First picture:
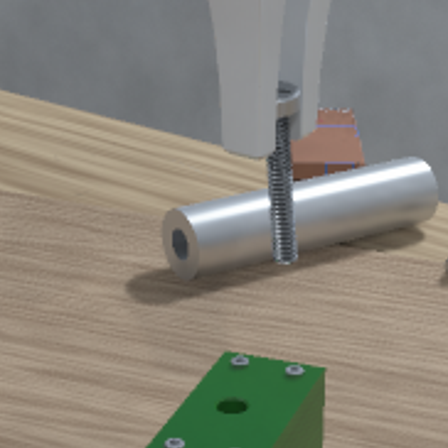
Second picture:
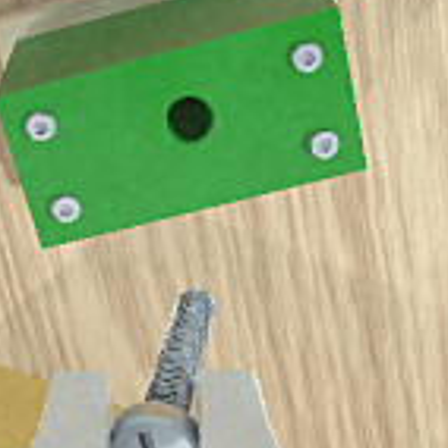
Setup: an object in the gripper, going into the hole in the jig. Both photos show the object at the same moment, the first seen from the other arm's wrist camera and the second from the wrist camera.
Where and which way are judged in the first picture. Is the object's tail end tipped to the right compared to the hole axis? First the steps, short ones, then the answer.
Leading end at (285, 258)
30 mm back along its center line: (276, 123)
If it were straight, that would be at (288, 116)
The difference has a component of 12.0 px to the left
At about 5.25 px/mm, that's 12.0 / 5.25 = 2.3 mm
Its tail end leans asin(2.3 / 30) = 4° that way, so its leading end points to the right
Answer: No

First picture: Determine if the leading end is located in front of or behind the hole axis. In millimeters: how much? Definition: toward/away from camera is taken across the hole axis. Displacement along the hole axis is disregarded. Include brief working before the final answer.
The first picture: leading end at (285, 258), hole at (231, 405)
The second picture: leading end at (196, 305), hole at (189, 120)
Let g be the gap along the axis, d the offset away from the first picture's camera, and s the offset to the right in the first picture
s ≈ 10.4 mm
In the first picture it looks 29.2 mm out along the axis: 0.88 g + 0.48 d - 0.01 s = 29.2
In the second picture it looks -1.5 mm across the axis (right is positive): 0.89 d + 0.45 s = -1.5
Solving: g = 37.1 mm, d = -6.9 mm
Answer: In front, 6.9 mm

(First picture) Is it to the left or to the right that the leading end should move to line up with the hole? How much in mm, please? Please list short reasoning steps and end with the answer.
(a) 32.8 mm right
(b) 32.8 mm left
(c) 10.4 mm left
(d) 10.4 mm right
Leading end at (285, 258), hole at (231, 405)
Gap along the axis ≈ 37.2 mm
Pushed straight in, it lands at (281, 421)
Its miss has a component of 49.6 px to the right
Scale that way ≈ 4.76 px/mm
Offset = 49.6 / 4.76 = 10.4 mm
Answer: c

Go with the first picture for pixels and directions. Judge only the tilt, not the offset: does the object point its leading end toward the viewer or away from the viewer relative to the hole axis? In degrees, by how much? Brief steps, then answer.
If it were straight, the object would be seen about 67° from end-on
It's seen about 59° from end-on
Its tail end leans 67 - 59 = 8° toward the viewer, so its leading end points away from the viewer
Answer: Away, 8°
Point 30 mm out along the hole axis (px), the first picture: (233, 276)
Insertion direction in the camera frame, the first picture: [-0.03, 0.92, 0.39]
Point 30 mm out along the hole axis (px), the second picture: (196, 188)
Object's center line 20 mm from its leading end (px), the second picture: (174, 380)
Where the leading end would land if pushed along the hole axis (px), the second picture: (187, 203)
